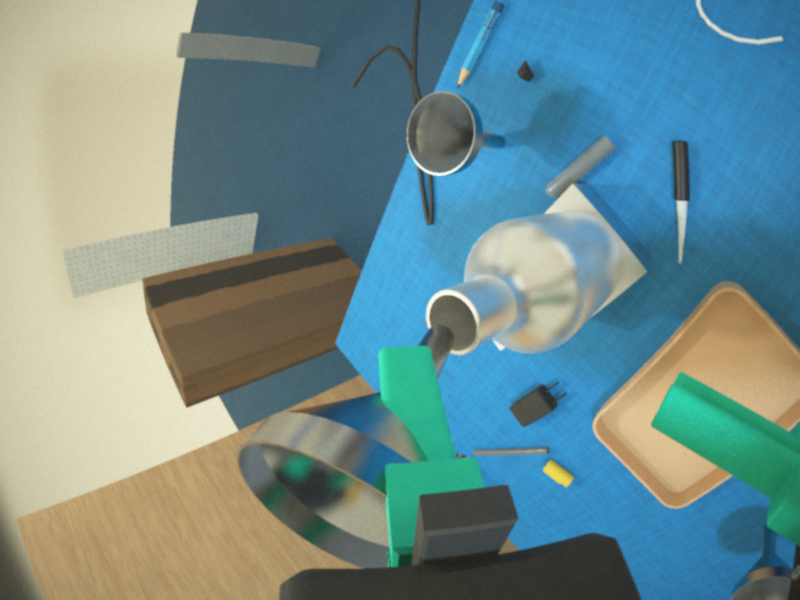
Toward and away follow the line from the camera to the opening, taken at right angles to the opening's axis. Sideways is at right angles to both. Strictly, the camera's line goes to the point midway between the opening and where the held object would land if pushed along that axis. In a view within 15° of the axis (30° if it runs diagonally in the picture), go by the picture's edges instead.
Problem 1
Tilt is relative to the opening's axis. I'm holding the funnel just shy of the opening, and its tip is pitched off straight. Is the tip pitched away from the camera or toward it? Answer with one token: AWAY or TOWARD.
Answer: AWAY
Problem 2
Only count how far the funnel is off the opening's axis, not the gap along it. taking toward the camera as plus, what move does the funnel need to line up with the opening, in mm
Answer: +6.5 mm
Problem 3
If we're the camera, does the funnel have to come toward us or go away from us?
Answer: toward us
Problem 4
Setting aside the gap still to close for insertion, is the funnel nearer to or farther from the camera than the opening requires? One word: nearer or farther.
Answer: farther
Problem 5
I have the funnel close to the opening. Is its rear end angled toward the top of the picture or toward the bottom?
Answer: Bottom
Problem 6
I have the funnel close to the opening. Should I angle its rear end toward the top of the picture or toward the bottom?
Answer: Top
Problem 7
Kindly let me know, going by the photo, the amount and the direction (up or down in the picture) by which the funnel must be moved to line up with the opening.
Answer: Up, 3.0 mm
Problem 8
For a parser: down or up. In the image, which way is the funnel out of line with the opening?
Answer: down
